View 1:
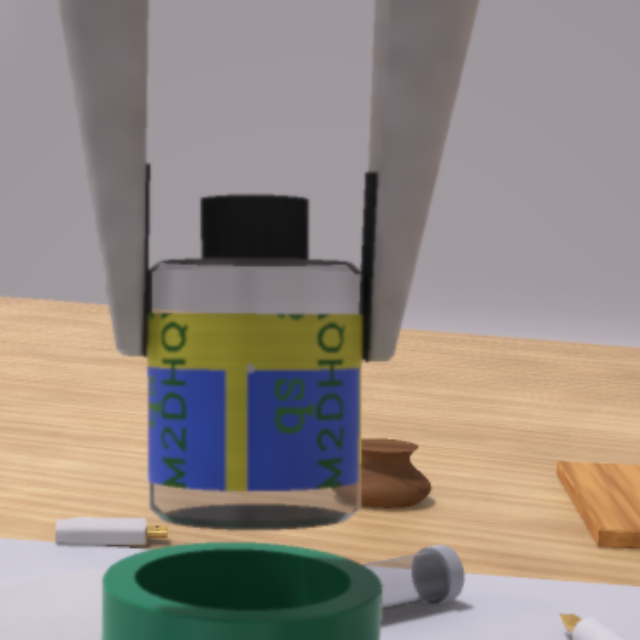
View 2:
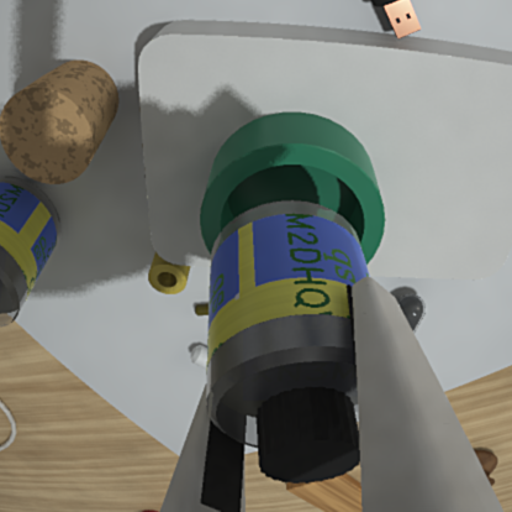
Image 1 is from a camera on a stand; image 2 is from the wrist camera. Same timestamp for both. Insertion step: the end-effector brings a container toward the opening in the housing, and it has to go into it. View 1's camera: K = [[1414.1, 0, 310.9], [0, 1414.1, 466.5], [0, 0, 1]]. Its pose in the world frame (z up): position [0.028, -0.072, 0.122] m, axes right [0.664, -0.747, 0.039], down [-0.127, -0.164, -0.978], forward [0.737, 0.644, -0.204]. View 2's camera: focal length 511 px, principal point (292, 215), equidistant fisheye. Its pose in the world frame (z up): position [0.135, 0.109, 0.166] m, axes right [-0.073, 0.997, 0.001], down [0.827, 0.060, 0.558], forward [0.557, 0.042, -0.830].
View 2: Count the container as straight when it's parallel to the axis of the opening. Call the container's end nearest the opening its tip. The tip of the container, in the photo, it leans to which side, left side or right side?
left
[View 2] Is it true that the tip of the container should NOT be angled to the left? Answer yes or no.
yes
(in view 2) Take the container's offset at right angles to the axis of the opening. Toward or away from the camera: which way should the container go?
Toward the camera
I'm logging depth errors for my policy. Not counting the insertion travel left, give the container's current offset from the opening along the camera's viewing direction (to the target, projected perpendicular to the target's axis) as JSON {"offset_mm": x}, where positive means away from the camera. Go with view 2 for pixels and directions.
{"offset_mm": 1}
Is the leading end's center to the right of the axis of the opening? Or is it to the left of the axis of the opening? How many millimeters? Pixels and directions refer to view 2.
2 mm left
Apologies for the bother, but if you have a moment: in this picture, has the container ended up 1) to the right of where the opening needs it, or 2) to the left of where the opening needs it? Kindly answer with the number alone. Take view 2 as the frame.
2
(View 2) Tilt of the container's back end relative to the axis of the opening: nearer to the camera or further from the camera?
further
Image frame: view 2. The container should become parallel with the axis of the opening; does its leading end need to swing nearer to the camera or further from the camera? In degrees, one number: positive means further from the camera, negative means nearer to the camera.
3
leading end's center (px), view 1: (254, 516)
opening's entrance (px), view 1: (243, 577)
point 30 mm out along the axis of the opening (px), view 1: (247, 428)
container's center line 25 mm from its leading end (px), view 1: (254, 388)
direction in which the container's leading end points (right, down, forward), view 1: [0.00, 0.99, 0.10]
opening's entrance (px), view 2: (292, 228)
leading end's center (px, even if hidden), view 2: (285, 257)
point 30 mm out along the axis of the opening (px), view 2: (292, 298)
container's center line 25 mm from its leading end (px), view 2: (294, 326)
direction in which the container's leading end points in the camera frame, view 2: [-0.09, -0.61, 0.79]
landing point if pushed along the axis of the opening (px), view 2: (286, 230)
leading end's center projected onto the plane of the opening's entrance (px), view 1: (252, 578)
